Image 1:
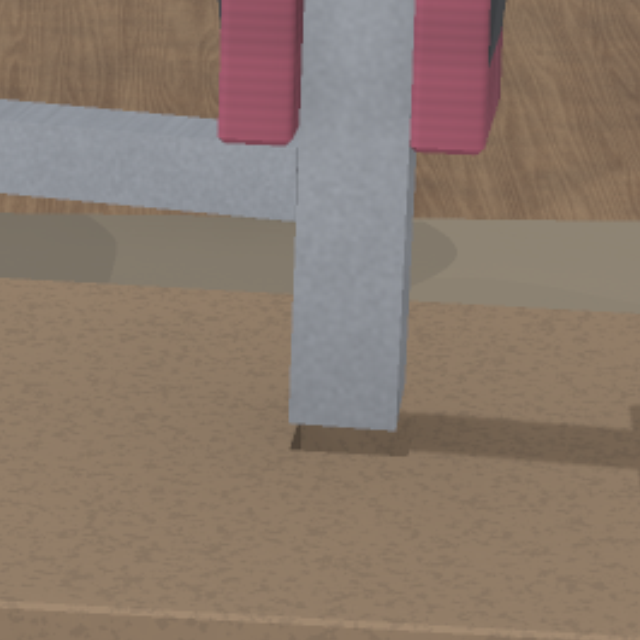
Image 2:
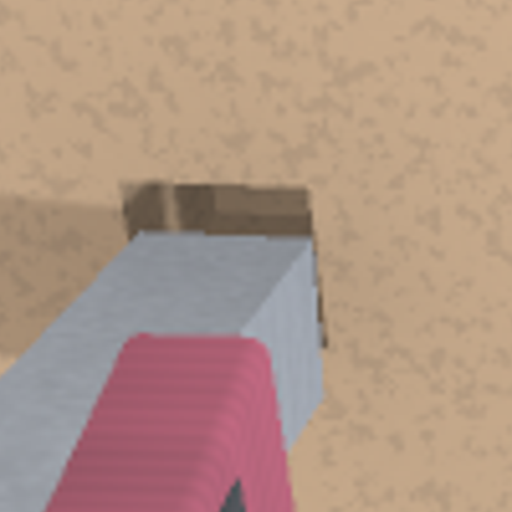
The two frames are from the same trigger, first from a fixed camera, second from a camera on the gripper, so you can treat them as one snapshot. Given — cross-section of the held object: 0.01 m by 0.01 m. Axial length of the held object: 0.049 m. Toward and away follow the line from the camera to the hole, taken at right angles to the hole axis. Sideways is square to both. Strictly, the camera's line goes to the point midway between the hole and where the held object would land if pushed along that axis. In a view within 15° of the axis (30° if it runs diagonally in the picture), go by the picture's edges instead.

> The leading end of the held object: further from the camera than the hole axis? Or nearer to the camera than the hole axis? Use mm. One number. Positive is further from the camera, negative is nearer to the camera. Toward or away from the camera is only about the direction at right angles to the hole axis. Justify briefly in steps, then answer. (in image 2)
Image 2: tip at (233, 315), hole at (225, 266)
Image 1: tip at (347, 402), hole at (354, 433)
Let g be the gap along the axis, d the offset away from image 2's camera, and s the offset to the right in image 2
s ≈ 1.7 mm
In image 2 it looks 2.3 mm out along the axis: 0.55 g + 0.83 d - 0.01 s = 2.3
In image 1 it looks 2.9 mm out along the axis: 0.94 g + 0.27 d + 0.18 s = 2.9
Solving: g = 2.4 mm, d = 1.2 mm
Answer: +1.2

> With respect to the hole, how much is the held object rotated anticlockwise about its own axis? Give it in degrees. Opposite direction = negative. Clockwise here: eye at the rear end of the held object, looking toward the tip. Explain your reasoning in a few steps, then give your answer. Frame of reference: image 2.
Across its tip, its midline runs from (148, 311) to (318, 318)
Matched to the hole, that would run from (148, 311) to (318, 318)
So it's rolled about 0°
Answer: 0

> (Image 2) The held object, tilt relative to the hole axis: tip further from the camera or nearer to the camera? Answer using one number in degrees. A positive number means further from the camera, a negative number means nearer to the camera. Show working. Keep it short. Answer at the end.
Tip at (233, 315)
10 mm back along its center line: (180, 382)
If it were straight, that would be at (187, 407)
The difference has a component of 18.5 px nearer to the camera
At about 14.76 px/mm, that's 18.5 / 14.76 = 1.3 mm
Its rear end leans asin(1.3 / 10) = 7° that way, so its tip points further from the camera
Answer: +7

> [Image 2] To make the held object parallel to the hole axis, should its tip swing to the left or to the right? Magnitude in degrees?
Left, 5 deg
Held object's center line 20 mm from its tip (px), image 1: (355, 208)
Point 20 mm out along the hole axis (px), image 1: (361, 227)
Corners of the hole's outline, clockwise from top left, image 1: (301, 411), (417, 418), (407, 456), (289, 450)
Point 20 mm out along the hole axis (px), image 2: (126, 455)
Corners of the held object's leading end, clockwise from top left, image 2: (140, 231), (312, 238), (324, 396), (156, 389)
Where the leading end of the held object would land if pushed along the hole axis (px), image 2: (243, 294)
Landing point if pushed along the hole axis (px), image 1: (346, 427)
